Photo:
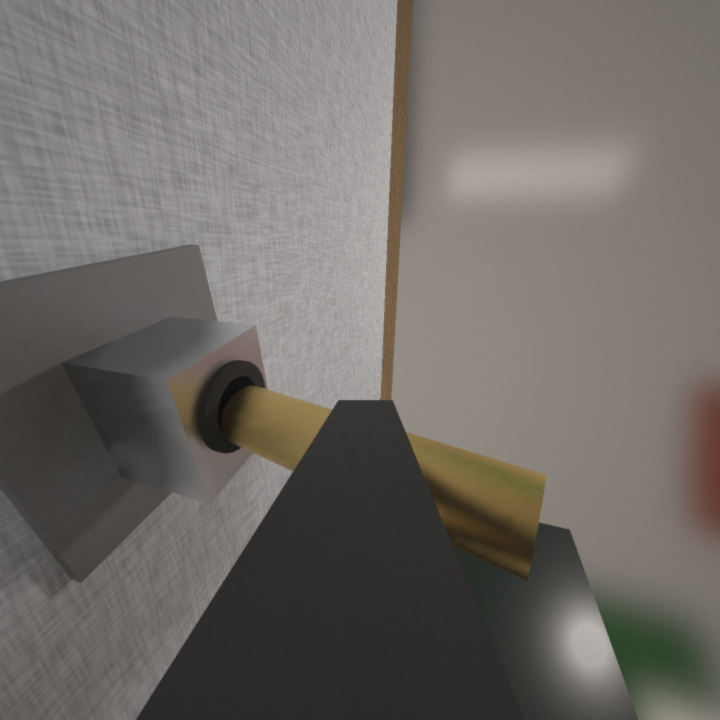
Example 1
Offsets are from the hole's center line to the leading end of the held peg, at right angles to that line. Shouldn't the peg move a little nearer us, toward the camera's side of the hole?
Yes
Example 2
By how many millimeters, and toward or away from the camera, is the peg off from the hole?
2.5 mm away from the camera.
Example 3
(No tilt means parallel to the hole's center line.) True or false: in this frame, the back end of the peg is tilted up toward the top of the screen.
False
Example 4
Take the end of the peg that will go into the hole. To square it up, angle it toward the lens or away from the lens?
Toward the lens
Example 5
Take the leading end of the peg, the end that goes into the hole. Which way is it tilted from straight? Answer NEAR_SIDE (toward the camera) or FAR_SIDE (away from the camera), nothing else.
FAR_SIDE
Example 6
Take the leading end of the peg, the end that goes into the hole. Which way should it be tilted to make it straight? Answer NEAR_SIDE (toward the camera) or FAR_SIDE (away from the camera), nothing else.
NEAR_SIDE
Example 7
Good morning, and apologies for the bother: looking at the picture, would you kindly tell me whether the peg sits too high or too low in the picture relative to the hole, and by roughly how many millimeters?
Too low, by 2.9 mm
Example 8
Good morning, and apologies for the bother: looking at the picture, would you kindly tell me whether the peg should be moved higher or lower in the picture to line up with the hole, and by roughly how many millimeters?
Higher, by 2.9 mm
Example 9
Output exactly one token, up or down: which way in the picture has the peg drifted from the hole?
down
